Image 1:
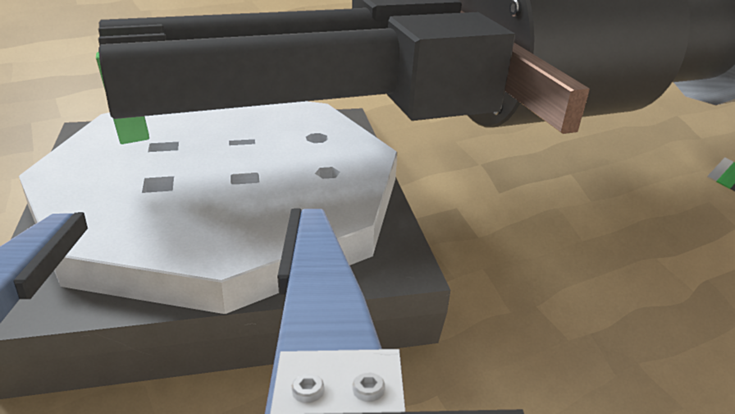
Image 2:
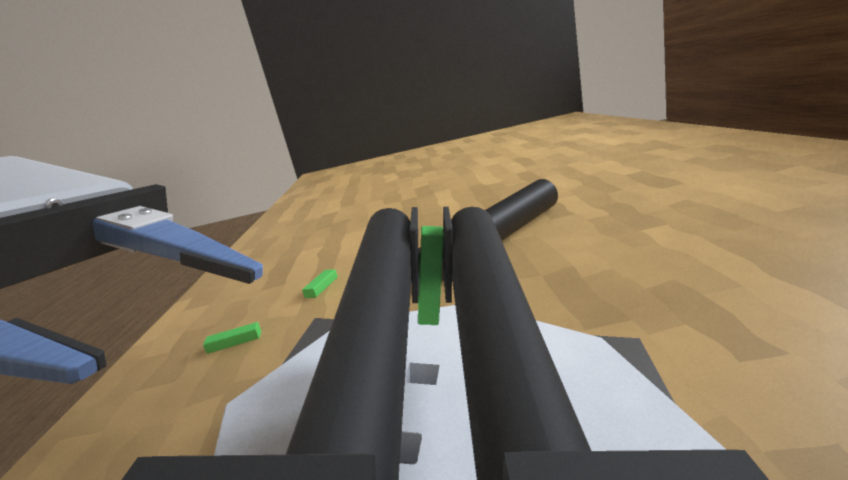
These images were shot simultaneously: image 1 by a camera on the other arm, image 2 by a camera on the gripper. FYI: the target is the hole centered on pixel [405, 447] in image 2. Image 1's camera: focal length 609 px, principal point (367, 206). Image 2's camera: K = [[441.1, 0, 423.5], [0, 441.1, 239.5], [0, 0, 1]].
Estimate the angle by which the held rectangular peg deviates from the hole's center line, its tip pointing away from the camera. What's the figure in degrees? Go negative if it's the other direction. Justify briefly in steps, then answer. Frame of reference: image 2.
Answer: Tip at (428, 318)
20 mm back along its center line: (431, 253)
If it were straight, that would be at (427, 255)
The difference has a component of 2.0 px further from the camera
At about 1.43 px/mm, that's 2.0 / 1.43 = 1.4 mm
Its rear end leans asin(1.4 / 20) = 4° that way, so its tip points nearer to the camera
Answer: -4

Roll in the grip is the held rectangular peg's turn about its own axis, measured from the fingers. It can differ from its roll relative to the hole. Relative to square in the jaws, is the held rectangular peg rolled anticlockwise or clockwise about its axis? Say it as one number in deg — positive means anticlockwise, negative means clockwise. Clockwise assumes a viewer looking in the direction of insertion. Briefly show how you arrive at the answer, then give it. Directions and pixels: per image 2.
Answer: Across its tip, its midline runs from (417, 318) to (438, 318)
Square in the fingers, that would run from (417, 318) to (438, 318)
So it's rolled about 0°
Answer: 0

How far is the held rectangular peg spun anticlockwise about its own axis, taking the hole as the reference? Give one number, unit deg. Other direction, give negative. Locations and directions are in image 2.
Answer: +8

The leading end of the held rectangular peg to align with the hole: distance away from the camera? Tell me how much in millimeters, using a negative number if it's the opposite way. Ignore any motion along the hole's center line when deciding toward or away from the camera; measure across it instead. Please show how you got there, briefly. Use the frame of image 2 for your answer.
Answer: Image 2: tip at (428, 318), hole at (405, 447)
Image 1: tip at (134, 138), hole at (245, 178)
Let g be the gap along the axis, d the offset away from image 2's camera, and s the offset to the right in image 2
s ≈ 6.7 mm
In image 2 it looks 33.3 mm out along the axis: 0.69 g + 0.72 d - 0.03 s = 33.3
In image 1 it looks 14.2 mm out along the axis: 0.86 g - 0.09 d + 0.5 s = 14.2
Solving: g = 15.9 mm, d = 31.3 mm
Answer: -31.3

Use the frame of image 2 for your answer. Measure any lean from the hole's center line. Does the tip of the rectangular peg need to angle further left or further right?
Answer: Further right

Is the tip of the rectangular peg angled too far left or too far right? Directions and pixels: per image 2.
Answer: Too far left

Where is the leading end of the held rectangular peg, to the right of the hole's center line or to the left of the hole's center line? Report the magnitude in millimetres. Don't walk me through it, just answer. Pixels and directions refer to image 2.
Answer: right, 6.7 mm

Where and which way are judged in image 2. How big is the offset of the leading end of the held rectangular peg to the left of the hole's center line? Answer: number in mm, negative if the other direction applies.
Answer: -6.7
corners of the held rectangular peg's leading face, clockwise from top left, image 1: (119, 137), (149, 132), (150, 140), (120, 145)
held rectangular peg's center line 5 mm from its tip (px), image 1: (130, 123)
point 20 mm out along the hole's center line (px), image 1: (240, 122)
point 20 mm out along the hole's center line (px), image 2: (402, 377)
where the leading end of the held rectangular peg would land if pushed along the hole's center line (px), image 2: (428, 363)
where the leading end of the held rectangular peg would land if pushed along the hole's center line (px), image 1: (143, 183)
